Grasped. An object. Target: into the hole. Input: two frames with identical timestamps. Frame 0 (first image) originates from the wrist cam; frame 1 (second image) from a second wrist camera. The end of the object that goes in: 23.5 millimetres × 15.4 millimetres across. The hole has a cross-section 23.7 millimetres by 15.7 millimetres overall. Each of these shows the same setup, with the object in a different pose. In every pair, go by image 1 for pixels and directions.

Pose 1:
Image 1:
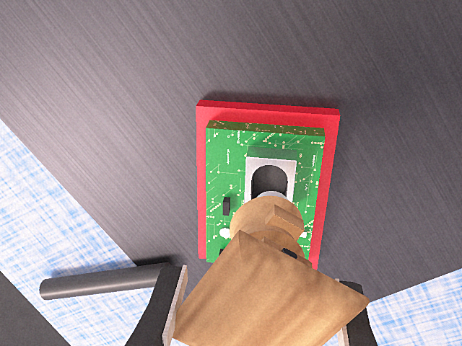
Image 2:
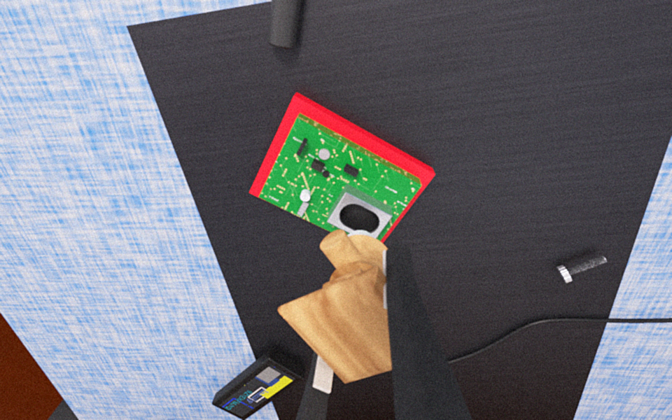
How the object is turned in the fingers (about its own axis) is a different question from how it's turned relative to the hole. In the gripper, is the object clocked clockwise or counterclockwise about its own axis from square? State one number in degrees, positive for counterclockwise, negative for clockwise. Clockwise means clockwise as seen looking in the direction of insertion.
-29

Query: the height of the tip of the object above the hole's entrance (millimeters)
25.1

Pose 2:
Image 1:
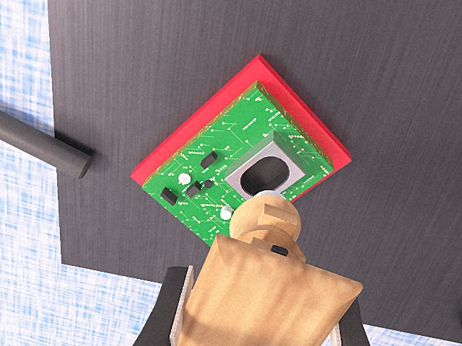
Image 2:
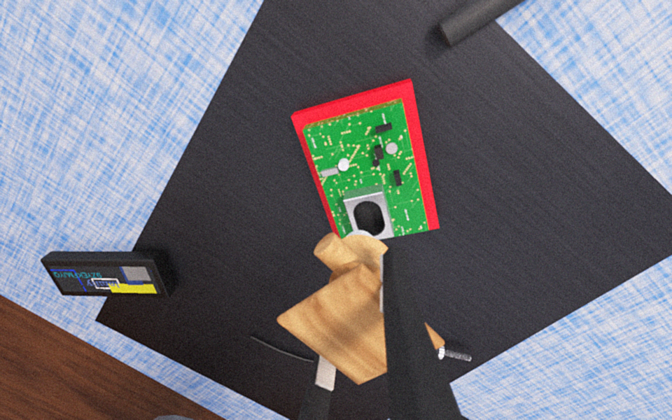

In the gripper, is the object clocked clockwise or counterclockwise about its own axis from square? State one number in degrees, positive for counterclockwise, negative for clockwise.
-19

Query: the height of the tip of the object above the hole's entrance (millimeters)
26.2

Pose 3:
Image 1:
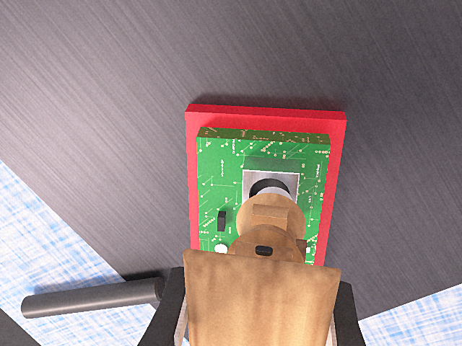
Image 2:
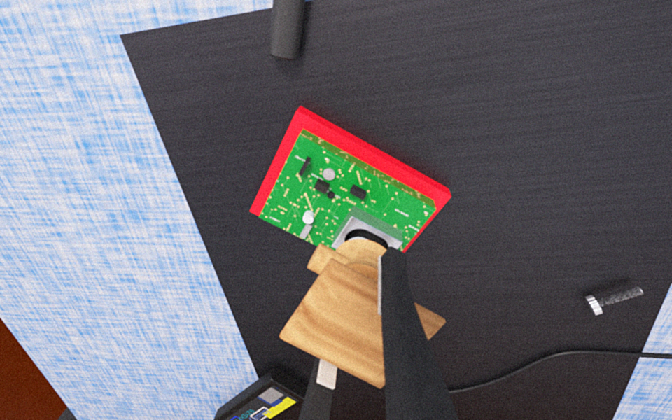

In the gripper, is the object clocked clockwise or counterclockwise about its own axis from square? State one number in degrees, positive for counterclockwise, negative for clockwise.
0

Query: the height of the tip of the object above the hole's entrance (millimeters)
4.3

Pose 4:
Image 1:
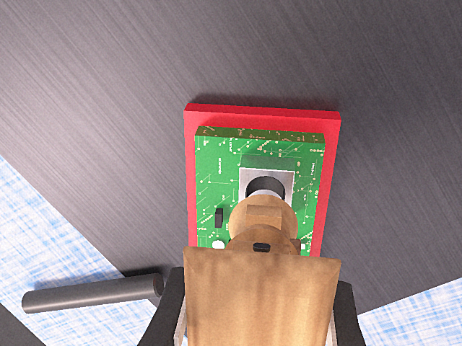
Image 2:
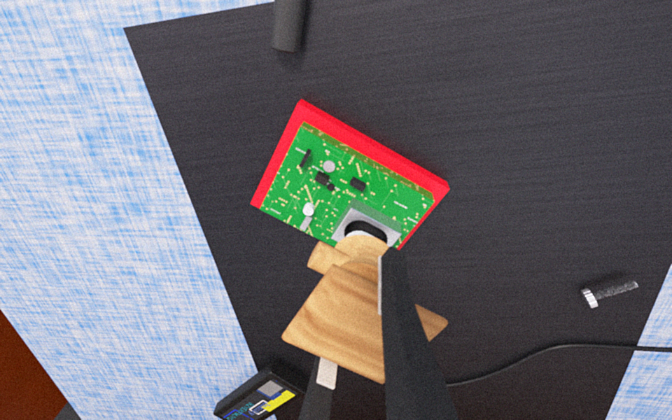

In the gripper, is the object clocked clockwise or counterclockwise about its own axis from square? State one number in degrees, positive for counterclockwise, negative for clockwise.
0

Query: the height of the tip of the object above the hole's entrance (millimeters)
8.5

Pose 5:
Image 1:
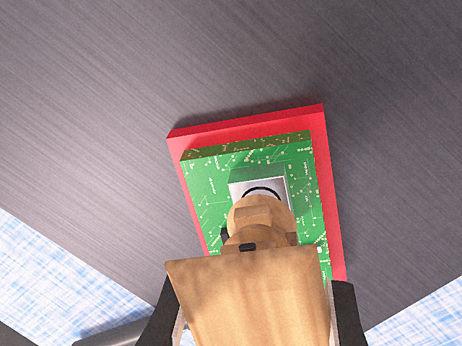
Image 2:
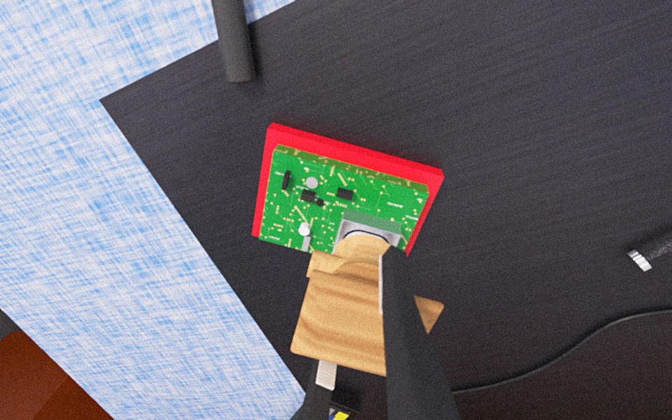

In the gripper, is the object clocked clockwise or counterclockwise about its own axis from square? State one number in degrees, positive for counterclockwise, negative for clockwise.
+14

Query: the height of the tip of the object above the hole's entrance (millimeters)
0.2
